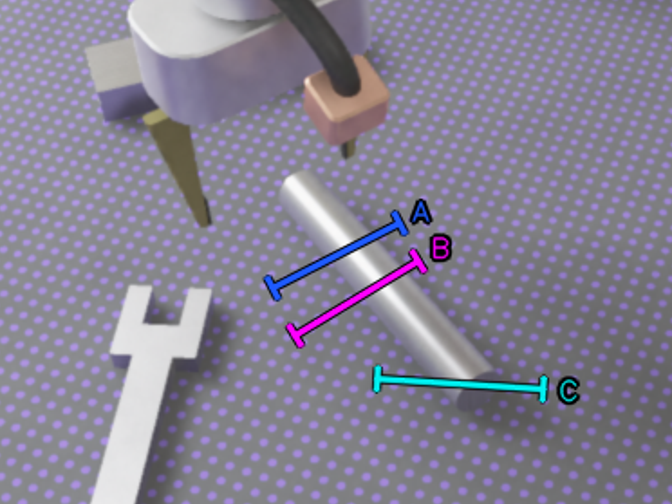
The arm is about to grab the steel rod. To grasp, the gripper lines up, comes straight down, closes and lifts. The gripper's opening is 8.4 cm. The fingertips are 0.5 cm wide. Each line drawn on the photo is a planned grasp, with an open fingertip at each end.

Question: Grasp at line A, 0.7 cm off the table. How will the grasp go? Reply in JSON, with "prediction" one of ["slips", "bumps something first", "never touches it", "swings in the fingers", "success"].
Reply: {"prediction": "swings in the fingers"}
